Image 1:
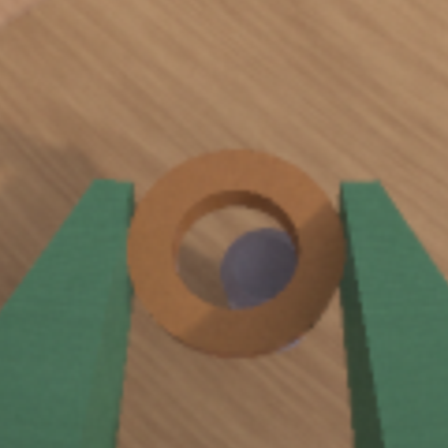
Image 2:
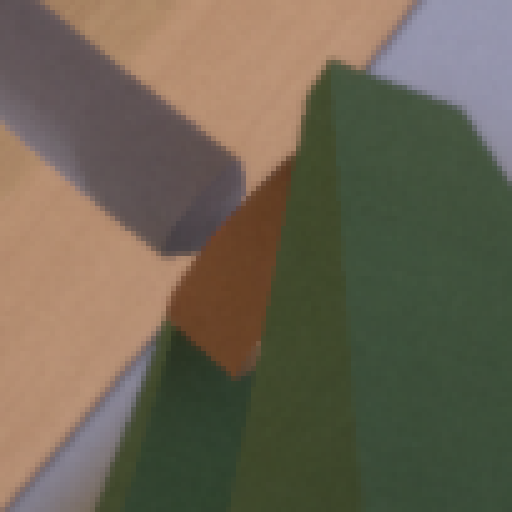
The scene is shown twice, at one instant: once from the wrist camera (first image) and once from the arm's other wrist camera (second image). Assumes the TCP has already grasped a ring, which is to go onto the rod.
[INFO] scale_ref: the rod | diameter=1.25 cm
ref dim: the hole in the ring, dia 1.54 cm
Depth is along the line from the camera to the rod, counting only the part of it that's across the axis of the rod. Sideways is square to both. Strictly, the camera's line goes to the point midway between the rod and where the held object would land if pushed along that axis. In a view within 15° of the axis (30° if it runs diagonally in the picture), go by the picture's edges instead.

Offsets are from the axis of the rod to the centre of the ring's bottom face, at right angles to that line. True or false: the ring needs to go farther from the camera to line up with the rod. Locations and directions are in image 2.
True

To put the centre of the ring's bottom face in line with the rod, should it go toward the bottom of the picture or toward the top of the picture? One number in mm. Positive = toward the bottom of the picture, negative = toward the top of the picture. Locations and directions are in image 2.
3

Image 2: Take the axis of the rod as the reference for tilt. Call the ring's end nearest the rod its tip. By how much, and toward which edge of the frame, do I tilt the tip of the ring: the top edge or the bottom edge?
4° toward the bottom edge

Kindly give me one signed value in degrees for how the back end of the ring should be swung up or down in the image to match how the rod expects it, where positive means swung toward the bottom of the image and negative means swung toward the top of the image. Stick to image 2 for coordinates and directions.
-4°
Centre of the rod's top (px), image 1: (266, 267)
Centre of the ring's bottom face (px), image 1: (236, 262)
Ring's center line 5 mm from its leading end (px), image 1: (236, 254)
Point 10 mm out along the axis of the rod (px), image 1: (264, 249)
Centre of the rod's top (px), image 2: (218, 221)
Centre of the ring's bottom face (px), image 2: (261, 216)
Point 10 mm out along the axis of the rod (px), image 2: (301, 283)
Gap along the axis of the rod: 3 mm
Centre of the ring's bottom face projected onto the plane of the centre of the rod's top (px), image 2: (232, 195)
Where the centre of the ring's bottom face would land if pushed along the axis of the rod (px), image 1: (238, 268)

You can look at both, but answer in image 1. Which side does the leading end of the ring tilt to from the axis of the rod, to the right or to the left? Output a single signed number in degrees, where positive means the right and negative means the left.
-3

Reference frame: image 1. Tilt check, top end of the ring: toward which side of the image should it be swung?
Left
